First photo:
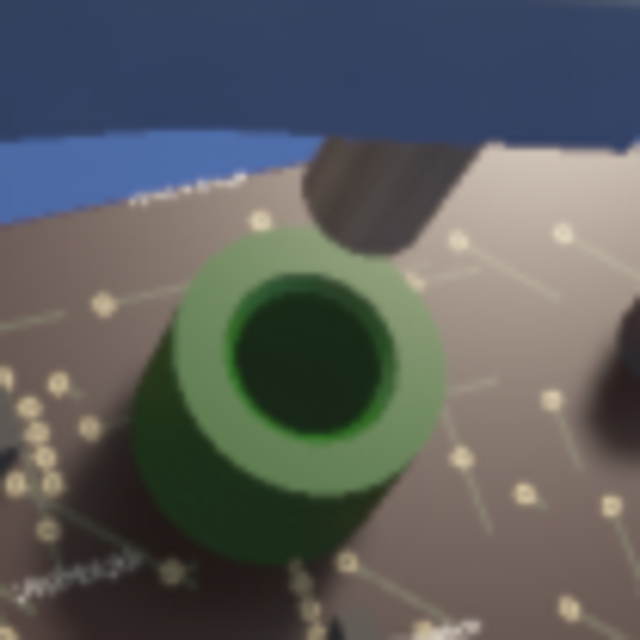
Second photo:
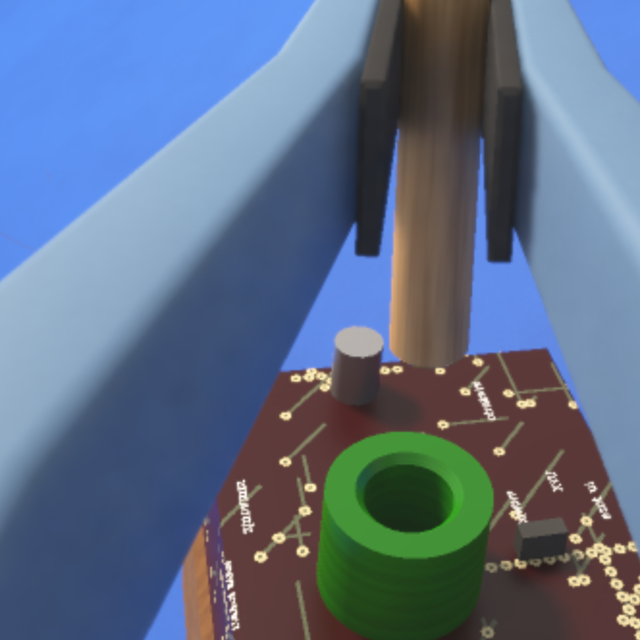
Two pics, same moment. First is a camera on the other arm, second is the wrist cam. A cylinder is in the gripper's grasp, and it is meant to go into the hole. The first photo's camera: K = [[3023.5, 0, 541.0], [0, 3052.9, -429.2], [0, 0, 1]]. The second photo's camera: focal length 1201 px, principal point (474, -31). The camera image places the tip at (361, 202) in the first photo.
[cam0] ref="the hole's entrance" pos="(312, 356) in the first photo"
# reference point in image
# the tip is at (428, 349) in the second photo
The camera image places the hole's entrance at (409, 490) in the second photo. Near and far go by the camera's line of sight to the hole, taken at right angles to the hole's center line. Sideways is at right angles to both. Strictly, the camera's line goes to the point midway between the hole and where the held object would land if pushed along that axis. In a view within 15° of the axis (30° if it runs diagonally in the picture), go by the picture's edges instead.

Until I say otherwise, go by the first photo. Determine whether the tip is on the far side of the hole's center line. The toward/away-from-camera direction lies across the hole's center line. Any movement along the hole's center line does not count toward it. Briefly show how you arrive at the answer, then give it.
The first photo: tip at (361, 202), hole at (312, 356)
The second photo: tip at (428, 349), hole at (409, 490)
Let g be the gap along the axis, d the offset away from the first photo's camera, and s the offset to the right in the first photo
s ≈ -2.7 mm
In the first photo it looks 9.6 mm out along the axis: 0.5 g + 0.86 d + 0.01 s = 9.6
In the second photo it looks 14.2 mm out along the axis: 0.74 g + 0.35 d + 0.58 s = 14.2
Solving: g = 22.1 mm, d = -1.6 mm
Final answer: No
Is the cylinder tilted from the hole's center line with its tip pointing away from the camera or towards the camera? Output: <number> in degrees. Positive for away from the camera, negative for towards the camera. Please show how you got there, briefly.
If it were straight, the cylinder would be seen about 33° from end-on
It's seen about 38° from end-on
Its tail end leans 38 - 33 = 5° away from the camera, so its tip points towards the camera
Final answer: -5
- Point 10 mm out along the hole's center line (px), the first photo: (353, 291)
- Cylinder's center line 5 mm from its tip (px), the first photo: (390, 161)
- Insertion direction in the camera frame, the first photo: [-0.34, 0.62, 0.71]
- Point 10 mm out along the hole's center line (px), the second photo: (418, 421)
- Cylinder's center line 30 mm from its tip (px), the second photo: (442, 88)
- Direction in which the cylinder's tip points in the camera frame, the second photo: [-0.06, 0.97, 0.25]
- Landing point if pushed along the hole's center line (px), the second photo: (408, 511)
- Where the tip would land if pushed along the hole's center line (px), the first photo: (267, 354)
